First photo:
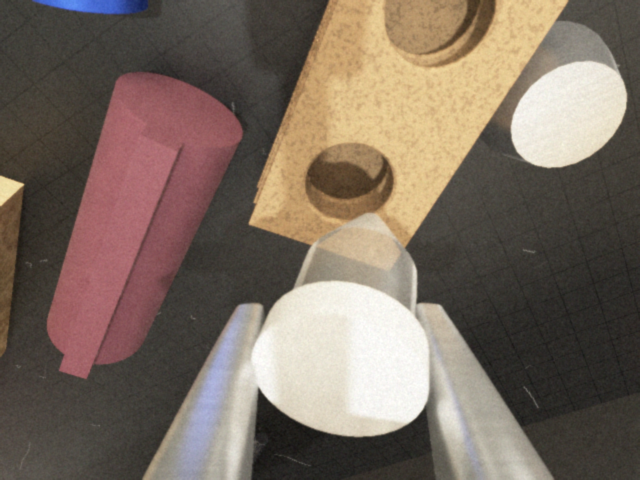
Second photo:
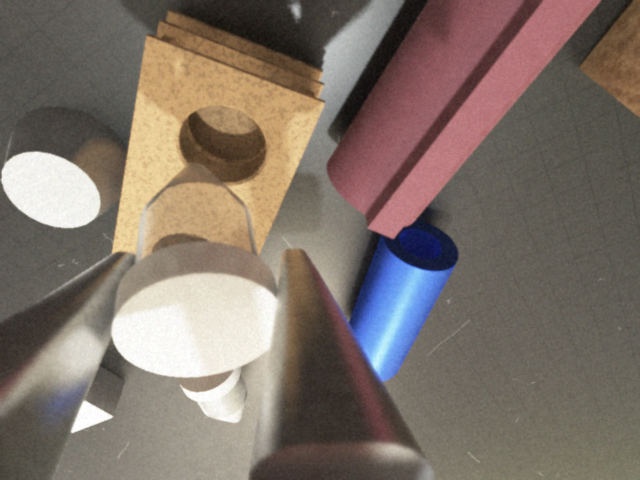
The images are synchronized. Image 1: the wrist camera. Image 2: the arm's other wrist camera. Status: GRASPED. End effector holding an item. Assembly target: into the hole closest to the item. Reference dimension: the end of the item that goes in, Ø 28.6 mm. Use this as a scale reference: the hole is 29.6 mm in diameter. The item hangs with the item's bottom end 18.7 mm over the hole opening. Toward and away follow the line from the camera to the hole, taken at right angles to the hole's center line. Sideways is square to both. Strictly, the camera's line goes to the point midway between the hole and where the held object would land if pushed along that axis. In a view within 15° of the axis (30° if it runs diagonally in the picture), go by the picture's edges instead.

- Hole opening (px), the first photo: (349, 186)
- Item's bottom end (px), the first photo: (370, 223)
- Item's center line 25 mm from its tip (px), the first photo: (359, 273)
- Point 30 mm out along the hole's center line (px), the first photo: (355, 239)
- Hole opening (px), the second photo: (222, 147)
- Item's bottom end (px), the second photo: (195, 172)
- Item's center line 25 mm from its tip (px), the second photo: (197, 225)
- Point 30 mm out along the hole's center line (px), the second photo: (207, 199)
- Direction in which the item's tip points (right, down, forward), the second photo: [-0.22, -0.65, 0.72]
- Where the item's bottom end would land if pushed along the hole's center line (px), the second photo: (205, 142)
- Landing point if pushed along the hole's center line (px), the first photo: (365, 191)

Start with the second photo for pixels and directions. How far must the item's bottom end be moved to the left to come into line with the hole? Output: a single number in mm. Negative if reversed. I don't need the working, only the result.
-5.7

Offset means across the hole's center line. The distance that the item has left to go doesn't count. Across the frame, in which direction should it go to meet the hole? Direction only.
right

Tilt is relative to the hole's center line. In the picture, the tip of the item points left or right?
left

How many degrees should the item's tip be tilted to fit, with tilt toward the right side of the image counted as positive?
12°
